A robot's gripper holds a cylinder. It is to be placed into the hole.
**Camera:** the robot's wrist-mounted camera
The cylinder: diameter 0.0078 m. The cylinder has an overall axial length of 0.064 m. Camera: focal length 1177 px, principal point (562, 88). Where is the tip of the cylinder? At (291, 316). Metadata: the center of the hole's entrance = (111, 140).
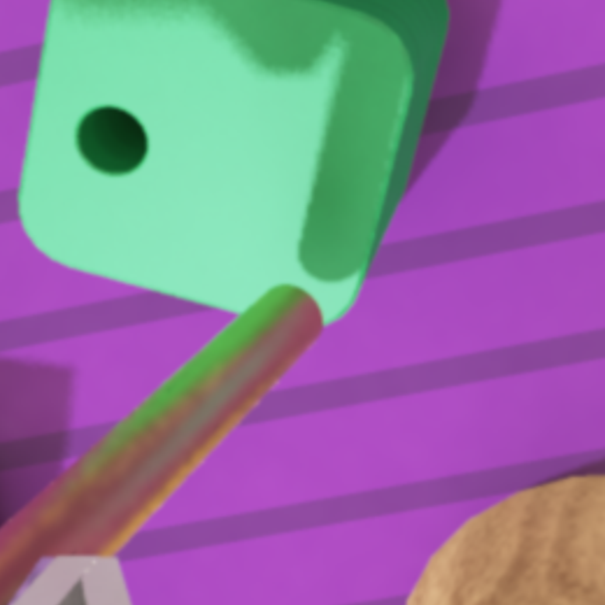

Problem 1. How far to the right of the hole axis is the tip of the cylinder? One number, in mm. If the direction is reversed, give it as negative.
21.9

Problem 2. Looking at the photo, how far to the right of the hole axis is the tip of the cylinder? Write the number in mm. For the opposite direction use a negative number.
21.9

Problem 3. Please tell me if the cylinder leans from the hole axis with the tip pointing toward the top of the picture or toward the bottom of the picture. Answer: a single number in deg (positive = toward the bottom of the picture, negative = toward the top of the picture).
1

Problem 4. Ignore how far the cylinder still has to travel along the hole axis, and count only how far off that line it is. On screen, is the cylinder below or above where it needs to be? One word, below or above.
below

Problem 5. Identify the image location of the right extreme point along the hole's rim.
(146, 141)

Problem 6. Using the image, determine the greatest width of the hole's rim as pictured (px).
73 px

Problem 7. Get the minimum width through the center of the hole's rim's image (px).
64 px

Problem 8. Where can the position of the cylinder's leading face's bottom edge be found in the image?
(293, 348)

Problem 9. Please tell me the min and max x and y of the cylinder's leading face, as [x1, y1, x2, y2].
[258, 284, 323, 348]

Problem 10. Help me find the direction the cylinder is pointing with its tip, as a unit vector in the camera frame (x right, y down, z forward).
[0.24, -0.26, 0.94]

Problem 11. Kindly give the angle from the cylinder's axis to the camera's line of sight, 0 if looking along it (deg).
37°

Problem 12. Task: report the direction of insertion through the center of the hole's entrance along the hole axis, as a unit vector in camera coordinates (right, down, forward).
[0.04, -0.28, 0.96]

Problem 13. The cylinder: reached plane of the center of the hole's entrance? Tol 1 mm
No

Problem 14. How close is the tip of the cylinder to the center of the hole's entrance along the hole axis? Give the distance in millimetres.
8.7 mm

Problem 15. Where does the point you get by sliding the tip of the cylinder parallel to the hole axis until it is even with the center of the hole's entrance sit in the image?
(310, 282)

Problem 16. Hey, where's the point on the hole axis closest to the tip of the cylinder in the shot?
(79, 166)
